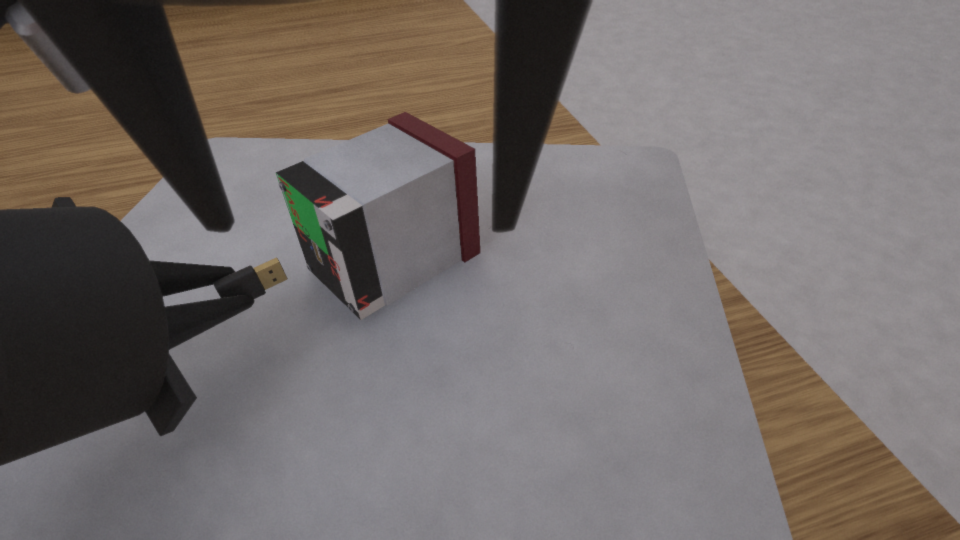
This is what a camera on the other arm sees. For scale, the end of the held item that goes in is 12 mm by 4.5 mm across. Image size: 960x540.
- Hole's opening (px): (317, 252)
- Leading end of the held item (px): (282, 268)
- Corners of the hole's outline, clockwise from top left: (311, 240), (316, 245), (322, 264), (317, 259)
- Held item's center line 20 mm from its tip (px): (242, 286)
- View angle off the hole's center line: 75.1 degrees
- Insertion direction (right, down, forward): [0.74, -0.47, 0.48]
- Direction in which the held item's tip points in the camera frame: [0.82, -0.44, 0.36]
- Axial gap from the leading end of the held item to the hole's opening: 19 mm
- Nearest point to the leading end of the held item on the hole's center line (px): (283, 269)
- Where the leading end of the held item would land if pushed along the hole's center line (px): (315, 251)

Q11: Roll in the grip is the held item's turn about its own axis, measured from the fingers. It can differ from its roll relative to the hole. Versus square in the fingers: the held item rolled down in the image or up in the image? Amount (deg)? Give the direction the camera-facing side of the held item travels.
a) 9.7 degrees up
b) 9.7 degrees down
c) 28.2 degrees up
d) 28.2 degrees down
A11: c

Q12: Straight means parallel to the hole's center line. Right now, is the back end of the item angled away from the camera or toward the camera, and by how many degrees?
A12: Away from the camera, 8.0 degrees

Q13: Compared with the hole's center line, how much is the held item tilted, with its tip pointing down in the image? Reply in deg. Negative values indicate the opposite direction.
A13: +2.4

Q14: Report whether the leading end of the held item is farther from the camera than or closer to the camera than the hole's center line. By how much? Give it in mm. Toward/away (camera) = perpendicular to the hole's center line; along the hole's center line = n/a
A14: 1 mm farther
